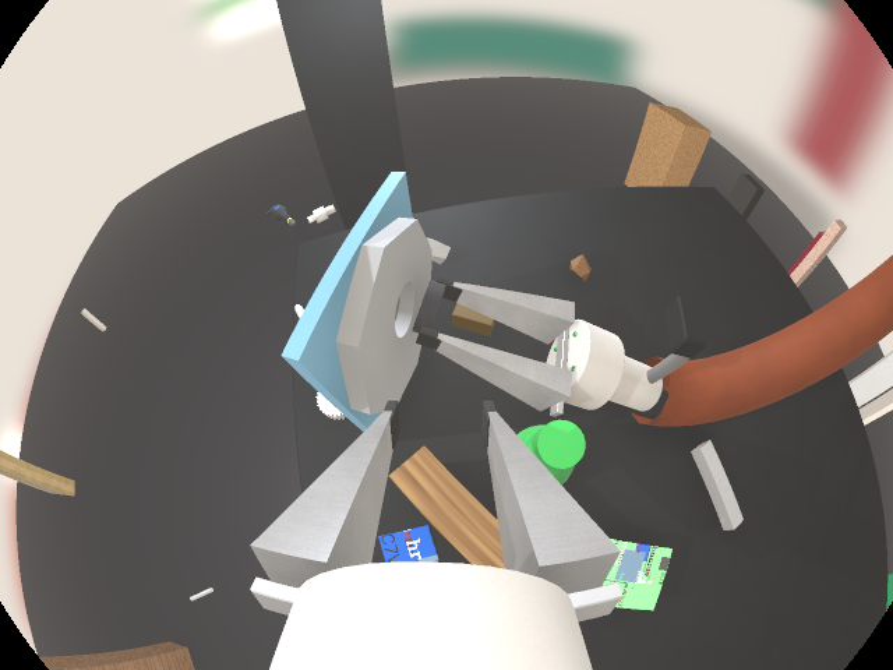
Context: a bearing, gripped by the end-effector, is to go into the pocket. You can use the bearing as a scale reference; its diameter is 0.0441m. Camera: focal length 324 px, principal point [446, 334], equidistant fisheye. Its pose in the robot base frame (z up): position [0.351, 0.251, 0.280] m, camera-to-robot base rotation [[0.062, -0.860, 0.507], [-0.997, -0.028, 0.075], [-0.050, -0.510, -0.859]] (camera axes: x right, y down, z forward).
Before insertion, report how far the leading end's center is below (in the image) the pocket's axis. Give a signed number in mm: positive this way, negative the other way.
-5.8
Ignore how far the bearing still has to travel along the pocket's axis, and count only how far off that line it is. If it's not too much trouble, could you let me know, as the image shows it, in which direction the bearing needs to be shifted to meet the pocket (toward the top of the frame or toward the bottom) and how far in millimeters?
Toward the bottom of the frame, 5.8 mm
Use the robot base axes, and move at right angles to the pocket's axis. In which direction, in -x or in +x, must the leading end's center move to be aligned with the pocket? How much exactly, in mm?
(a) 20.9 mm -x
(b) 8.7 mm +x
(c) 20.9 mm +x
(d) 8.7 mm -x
d
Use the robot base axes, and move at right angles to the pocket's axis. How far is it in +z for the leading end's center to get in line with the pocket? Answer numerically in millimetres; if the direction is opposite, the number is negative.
+3.0
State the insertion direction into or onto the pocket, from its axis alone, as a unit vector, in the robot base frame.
[0.19, 0.98, 0.00]
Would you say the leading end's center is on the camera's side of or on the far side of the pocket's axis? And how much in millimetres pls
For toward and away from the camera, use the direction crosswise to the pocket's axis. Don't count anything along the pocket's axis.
Hard to tell from this view: somewhere between 2.0 mm to the camera's side and 13.0 mm to the far side. I'd look again from closer, or from another side.
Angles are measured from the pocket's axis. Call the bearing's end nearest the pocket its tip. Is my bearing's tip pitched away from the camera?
No.
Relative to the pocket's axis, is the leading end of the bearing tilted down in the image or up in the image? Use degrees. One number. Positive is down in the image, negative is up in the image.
-9
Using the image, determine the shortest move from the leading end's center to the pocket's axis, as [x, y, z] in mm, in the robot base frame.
[-8.7, 1.7, 3.0]
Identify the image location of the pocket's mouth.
[405, 309]
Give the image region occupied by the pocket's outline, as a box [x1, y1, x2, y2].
[394, 282, 414, 337]
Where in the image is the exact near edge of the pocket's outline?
[396, 308]
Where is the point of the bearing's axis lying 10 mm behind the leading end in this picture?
[432, 309]
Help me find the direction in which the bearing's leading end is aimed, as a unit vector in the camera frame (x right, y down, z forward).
[-0.94, -0.33, -0.11]
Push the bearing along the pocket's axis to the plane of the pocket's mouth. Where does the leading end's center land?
[409, 303]
